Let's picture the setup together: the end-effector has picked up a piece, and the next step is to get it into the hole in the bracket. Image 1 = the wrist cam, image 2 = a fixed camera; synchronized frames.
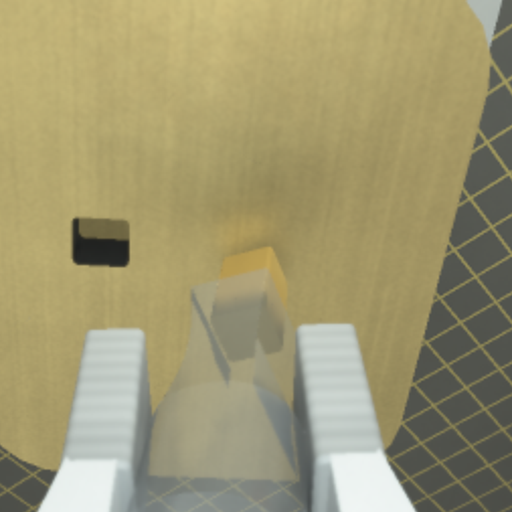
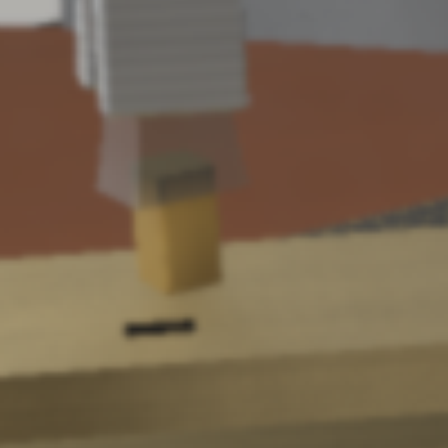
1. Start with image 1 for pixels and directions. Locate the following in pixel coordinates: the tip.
[255, 272]
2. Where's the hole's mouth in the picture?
[100, 242]
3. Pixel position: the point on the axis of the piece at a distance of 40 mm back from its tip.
[224, 481]
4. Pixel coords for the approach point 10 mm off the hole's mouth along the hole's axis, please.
[92, 282]
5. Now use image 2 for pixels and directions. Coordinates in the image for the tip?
[181, 281]
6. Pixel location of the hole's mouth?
[159, 328]
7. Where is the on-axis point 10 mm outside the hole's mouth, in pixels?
[152, 242]
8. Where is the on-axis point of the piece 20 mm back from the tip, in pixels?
[168, 124]
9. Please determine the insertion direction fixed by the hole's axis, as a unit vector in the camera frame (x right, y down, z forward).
[0.08, 1.00, -0.01]
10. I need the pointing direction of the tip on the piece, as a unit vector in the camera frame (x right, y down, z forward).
[0.09, 0.99, 0.13]
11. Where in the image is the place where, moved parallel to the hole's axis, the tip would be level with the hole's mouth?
[181, 288]
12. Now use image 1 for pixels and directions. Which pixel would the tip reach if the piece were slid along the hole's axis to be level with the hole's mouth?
[255, 268]
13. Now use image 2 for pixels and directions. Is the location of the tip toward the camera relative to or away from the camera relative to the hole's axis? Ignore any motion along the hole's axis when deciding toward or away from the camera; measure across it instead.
Away
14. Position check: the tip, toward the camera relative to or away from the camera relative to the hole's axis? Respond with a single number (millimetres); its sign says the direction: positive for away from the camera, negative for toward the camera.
23.9
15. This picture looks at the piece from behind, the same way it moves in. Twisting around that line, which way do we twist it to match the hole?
Clockwise.
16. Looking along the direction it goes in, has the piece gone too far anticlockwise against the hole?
Yes
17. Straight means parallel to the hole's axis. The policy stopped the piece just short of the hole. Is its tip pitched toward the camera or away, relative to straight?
Its tip is pitched away from the camera.
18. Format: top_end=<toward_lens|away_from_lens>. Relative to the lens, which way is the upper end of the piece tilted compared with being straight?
top_end=toward_lens
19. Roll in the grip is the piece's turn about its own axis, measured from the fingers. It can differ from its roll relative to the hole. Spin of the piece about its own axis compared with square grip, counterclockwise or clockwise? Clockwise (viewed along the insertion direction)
Counterclockwise
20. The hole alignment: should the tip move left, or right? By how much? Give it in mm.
Left, 3.1 mm
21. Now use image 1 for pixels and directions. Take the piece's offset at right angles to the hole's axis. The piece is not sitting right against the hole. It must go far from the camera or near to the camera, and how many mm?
Near to the camera, by 3.5 mm.
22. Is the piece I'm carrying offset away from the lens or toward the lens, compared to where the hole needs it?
It's offset away from the lens.
